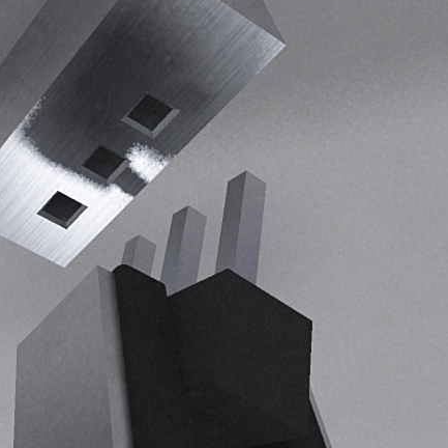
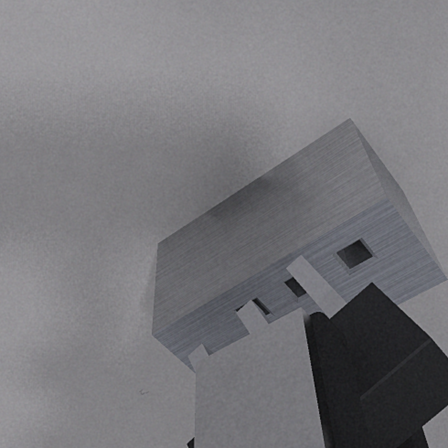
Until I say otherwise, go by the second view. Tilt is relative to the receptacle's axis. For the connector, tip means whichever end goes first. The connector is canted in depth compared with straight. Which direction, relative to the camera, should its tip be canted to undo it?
Toward the camera
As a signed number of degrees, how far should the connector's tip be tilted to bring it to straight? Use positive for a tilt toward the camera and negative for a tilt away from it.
+4°
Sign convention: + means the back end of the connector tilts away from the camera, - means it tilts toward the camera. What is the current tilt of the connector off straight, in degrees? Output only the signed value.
-4
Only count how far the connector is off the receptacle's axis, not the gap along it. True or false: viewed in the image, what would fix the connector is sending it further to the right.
True
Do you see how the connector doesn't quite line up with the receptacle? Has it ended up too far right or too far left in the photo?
It's ended up too far left.
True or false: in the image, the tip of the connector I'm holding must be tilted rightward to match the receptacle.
True
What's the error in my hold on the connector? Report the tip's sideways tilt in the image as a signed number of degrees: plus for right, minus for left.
-19°
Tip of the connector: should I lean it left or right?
Right.
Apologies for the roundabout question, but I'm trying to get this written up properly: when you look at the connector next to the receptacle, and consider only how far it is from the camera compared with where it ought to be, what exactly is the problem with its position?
It's too close to the camera
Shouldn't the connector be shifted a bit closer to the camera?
No
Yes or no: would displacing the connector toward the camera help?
No
